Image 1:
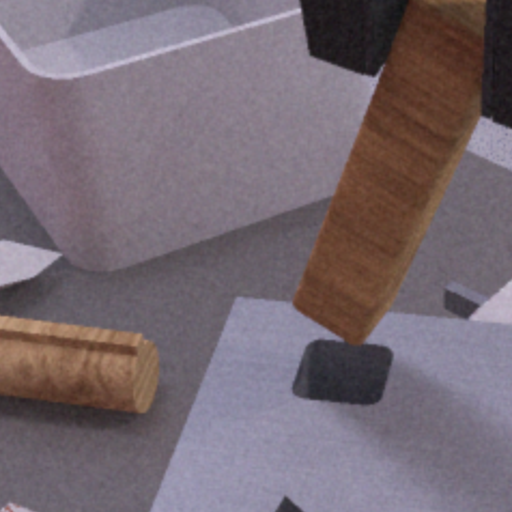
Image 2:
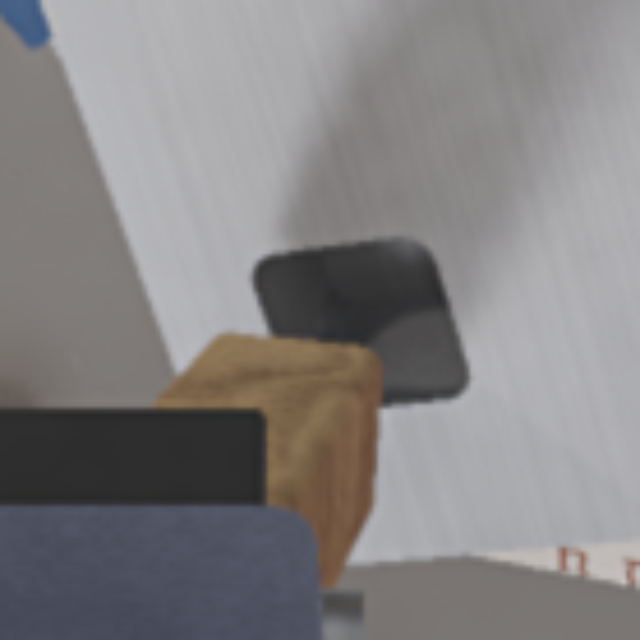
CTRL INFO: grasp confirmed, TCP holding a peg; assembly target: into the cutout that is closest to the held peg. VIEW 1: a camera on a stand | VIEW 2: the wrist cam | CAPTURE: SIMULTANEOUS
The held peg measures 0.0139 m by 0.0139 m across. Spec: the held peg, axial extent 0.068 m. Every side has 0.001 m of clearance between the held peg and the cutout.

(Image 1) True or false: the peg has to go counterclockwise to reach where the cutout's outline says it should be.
True.

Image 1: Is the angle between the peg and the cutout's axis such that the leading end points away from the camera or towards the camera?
away

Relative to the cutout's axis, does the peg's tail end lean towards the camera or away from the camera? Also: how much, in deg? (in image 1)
towards, 12 deg

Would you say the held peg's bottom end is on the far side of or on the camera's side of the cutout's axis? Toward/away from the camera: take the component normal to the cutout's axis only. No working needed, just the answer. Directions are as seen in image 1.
far side

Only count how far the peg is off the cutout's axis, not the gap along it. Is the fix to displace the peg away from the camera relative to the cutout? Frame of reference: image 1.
No

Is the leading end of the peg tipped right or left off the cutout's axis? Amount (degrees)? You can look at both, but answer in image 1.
left, 18 deg

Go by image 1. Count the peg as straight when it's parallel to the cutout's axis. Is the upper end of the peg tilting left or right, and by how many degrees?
Right, 18 degrees

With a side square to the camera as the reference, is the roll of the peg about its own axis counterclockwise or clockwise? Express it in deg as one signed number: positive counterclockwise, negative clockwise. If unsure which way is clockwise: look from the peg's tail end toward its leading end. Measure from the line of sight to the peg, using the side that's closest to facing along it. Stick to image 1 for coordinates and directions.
-11

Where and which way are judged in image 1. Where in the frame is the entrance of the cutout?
(343, 371)

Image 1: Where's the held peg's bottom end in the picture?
(342, 304)

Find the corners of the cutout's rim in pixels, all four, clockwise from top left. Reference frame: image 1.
(308, 337), (396, 346), (379, 407), (288, 397)

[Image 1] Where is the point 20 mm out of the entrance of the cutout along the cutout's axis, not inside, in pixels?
(337, 281)

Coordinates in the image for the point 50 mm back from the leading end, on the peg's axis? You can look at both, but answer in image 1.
(433, 92)

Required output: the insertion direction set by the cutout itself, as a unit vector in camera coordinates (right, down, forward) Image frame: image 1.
[-0.01, 0.71, 0.71]

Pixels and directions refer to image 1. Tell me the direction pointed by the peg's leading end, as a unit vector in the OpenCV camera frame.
[-0.33, 0.54, 0.78]

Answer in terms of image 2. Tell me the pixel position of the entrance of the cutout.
(360, 327)

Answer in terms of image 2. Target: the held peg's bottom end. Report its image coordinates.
(291, 426)

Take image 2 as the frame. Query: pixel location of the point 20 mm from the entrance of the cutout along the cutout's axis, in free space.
(307, 482)

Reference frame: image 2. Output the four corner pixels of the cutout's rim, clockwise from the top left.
(242, 257), (427, 232), (478, 397), (297, 416)

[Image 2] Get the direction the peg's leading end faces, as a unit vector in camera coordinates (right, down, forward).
[0.22, -0.09, 0.97]

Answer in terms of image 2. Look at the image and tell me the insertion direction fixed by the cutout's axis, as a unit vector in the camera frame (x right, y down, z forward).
[0.25, -0.44, 0.86]

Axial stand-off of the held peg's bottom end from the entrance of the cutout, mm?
12.4 mm

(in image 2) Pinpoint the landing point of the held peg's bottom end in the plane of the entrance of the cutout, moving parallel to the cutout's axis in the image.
(324, 334)

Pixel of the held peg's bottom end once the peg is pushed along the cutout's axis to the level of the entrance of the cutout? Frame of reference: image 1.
(345, 359)

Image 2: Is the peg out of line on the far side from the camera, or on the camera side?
On the far side from the camera, 1.9 mm.

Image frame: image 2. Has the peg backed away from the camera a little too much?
Yes
